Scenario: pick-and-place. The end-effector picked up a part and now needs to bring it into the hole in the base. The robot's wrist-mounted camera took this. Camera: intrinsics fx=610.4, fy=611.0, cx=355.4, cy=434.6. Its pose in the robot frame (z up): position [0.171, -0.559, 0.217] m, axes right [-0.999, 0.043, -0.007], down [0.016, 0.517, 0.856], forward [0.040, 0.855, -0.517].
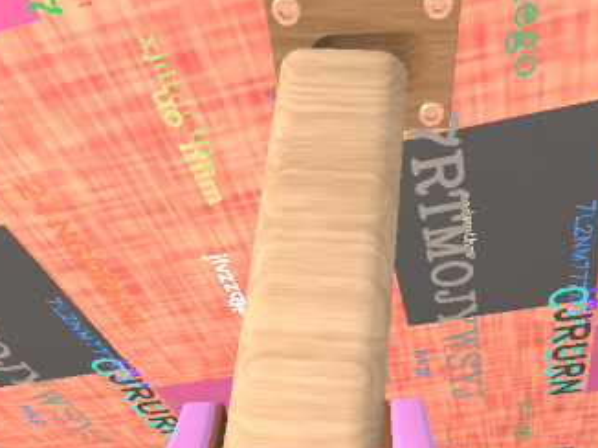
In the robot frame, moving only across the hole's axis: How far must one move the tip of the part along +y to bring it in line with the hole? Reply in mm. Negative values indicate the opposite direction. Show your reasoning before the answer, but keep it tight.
Move right ≈ 6.6 mm, along [-1.00, 0.05, 0.00]
Move to the far side ≈ 0.0 mm, along [0.05, 1.00, 0.00]
y: 6.6 × 0.05 + 0.0 × 1.0 = 0.3 mm
Answer: 0.3

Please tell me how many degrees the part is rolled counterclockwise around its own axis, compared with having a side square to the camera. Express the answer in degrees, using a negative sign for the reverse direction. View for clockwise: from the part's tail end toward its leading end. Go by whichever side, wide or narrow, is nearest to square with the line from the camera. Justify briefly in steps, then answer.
Across its leading end, its midline runs from (287, 69) to (402, 74)
Square to the camera, that would run from (286, 62) to (401, 81)
So it's rolled about 8° counterclockwise
Answer: 8

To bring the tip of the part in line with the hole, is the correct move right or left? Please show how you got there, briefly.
Leading end at (344, 72), hole at (369, 65)
Gap along the axis ≈ 3.5 mm
Pushed straight in, it lands at (344, 64)
Its miss has a component of 25.3 px left
Scale that way ≈ 3.8 px/mm
Offset = 25.3 / 3.8 = 6.7 mm
Answer: right

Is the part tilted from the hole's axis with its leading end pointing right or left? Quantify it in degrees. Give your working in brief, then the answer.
Leading end at (344, 72)
50 mm back along its center line: (326, 235)
If it were straight, that would be at (340, 198)
The difference has a component of 15.4 px left
At about 4.42 px/mm, that's 15.4 / 4.42 = 3.5 mm
Its tail end leans asin(3.5 / 50) = 4° that way, so its leading end points right
Answer: 4 deg right

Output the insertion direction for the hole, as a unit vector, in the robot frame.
[0.00, 0.00, -1.00]

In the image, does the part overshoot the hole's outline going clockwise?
Yes.

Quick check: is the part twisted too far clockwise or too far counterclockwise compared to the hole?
clockwise

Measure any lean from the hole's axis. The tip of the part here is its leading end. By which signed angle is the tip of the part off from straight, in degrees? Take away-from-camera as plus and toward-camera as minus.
-13°

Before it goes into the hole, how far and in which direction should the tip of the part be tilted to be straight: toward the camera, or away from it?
13° away from the camera

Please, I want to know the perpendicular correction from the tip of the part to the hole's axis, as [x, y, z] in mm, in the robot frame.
[-6.6, 0.4, 0.0]
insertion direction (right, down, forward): [0.01, -0.86, 0.52]
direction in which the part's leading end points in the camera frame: [0.08, -0.95, 0.31]
